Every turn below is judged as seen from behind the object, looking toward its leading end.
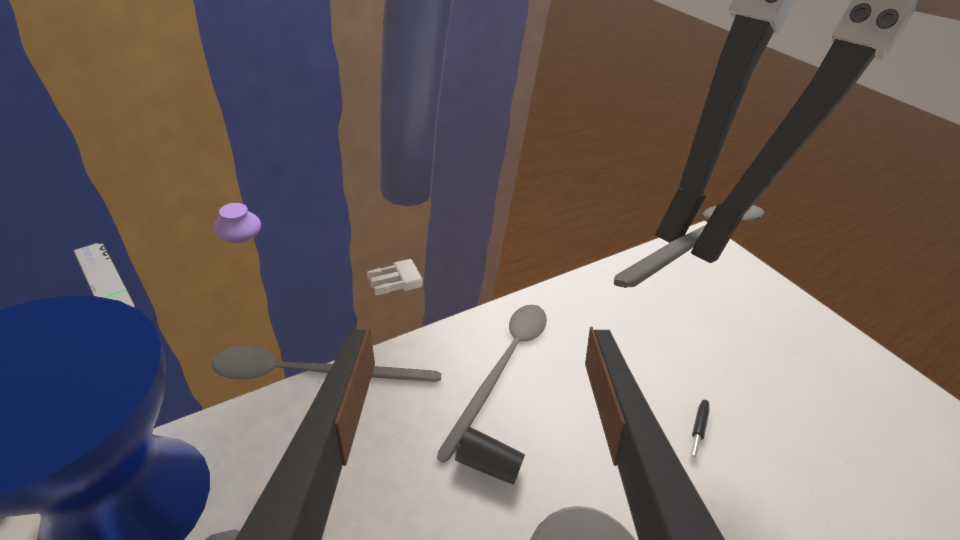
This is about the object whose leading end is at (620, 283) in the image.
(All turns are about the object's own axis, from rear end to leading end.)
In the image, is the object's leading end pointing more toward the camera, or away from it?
toward
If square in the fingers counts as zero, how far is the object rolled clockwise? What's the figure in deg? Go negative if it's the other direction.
21.0
